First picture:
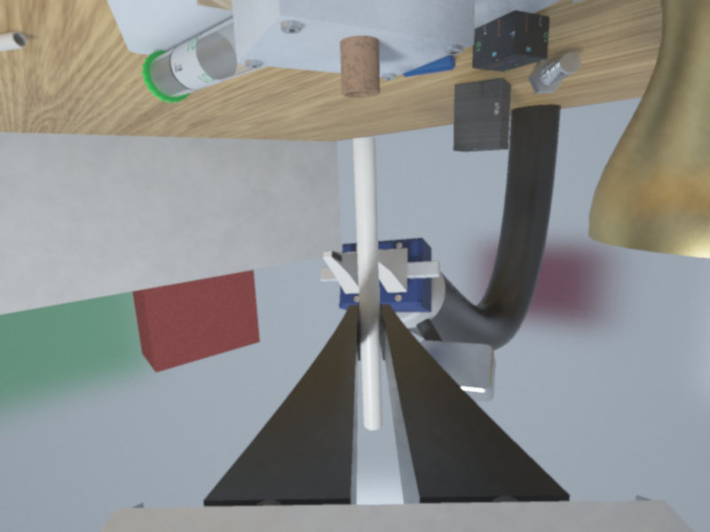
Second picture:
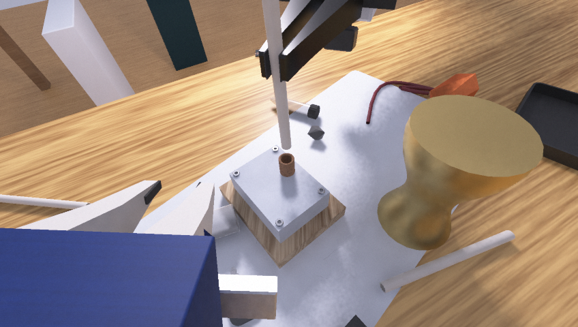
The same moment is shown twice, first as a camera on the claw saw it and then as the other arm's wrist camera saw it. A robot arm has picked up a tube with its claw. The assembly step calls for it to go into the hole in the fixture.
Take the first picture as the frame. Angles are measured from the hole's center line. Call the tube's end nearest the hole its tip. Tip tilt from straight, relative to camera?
3° toward the camera.
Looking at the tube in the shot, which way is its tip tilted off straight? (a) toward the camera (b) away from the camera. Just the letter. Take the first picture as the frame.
a
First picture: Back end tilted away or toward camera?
away
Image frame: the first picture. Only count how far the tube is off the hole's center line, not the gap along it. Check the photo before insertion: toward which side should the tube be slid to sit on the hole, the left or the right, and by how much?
The left, 1 mm
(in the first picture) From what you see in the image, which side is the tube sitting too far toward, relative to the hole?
The right
